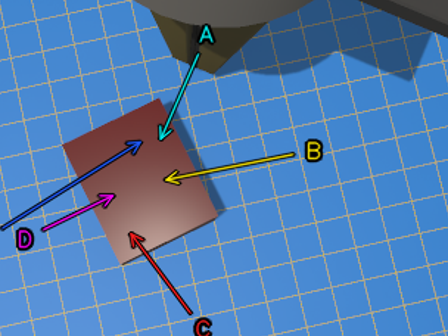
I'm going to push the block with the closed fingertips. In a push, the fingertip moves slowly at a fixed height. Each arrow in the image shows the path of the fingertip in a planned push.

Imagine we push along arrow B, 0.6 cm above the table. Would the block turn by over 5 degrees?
No
